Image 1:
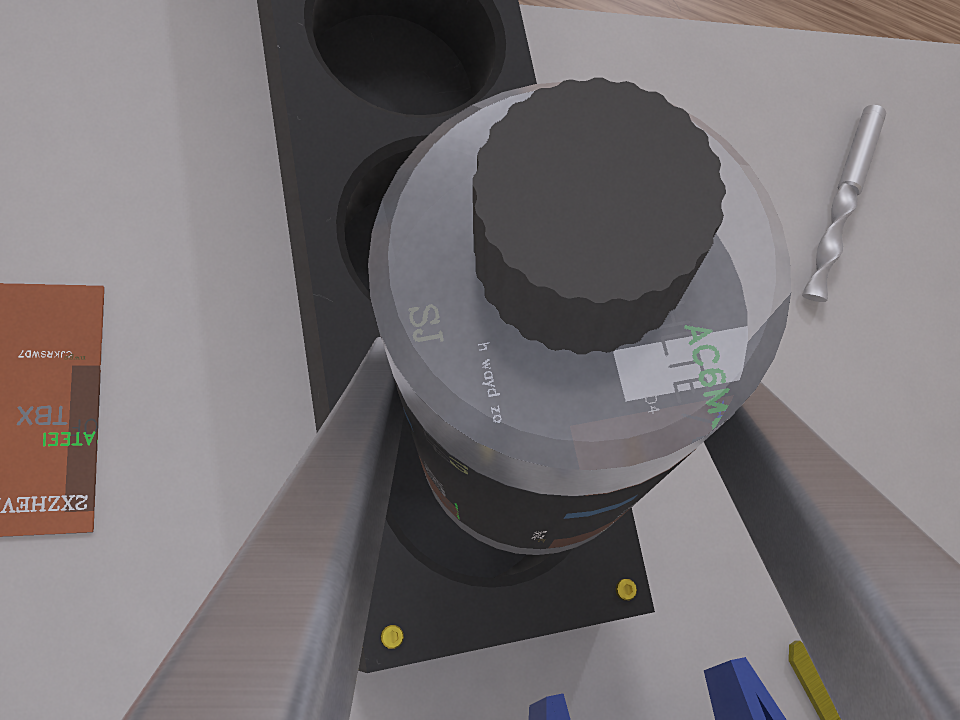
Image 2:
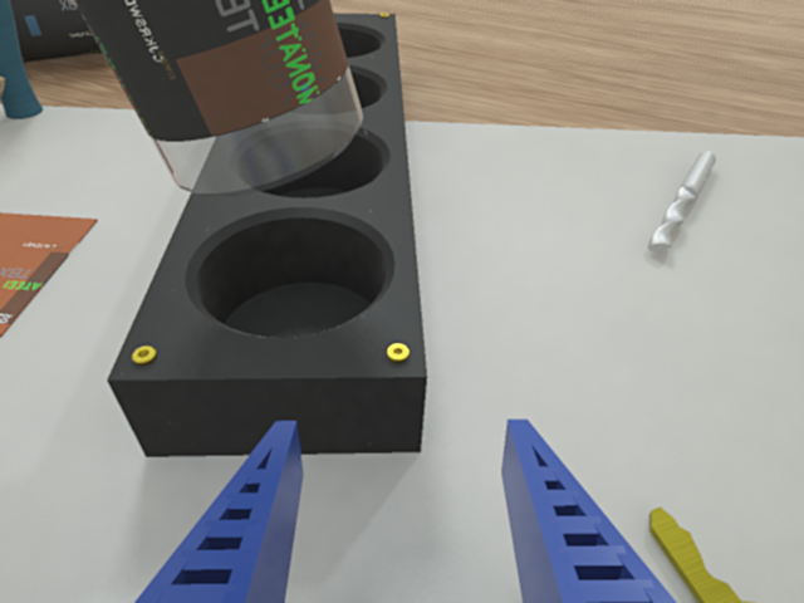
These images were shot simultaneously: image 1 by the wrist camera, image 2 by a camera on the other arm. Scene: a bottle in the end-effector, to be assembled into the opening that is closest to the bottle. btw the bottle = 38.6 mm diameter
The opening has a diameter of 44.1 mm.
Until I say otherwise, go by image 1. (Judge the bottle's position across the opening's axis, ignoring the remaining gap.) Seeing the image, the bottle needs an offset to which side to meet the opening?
The right

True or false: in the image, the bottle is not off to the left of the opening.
False

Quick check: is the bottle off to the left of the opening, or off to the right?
It's off to the left.

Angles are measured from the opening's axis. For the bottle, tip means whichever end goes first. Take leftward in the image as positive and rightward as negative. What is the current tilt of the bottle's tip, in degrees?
-15°

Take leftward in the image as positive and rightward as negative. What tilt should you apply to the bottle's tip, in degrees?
15°

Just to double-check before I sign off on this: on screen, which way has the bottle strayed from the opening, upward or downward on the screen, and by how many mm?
Downward, 1 mm
